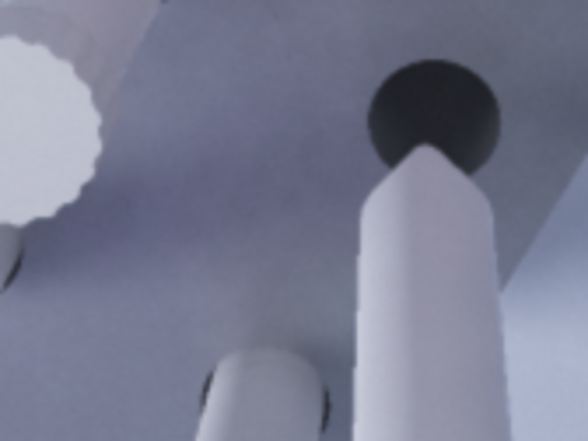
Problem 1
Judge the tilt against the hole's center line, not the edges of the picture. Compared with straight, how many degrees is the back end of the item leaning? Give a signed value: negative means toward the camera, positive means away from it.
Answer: +9.3°

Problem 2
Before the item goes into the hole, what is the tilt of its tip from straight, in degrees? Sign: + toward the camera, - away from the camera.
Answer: +9.3°

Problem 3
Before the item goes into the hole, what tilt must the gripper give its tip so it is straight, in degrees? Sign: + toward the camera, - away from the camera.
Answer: -9.3°

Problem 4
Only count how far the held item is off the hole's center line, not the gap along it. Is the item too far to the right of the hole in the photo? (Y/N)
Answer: N

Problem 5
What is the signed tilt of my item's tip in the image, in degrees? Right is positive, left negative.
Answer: -2.8°

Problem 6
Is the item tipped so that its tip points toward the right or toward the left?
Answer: Its tip points toward the left.

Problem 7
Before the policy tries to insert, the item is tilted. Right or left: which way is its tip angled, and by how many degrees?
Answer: Left, 2.8 degrees
